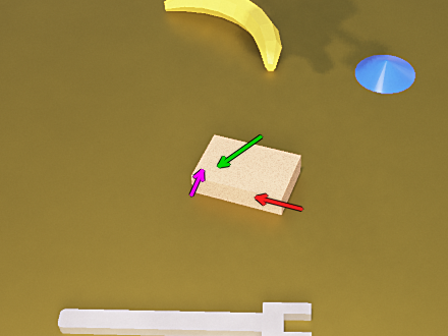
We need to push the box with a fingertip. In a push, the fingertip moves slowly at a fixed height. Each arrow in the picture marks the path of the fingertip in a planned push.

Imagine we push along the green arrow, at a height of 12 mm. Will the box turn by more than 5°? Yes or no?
Yes
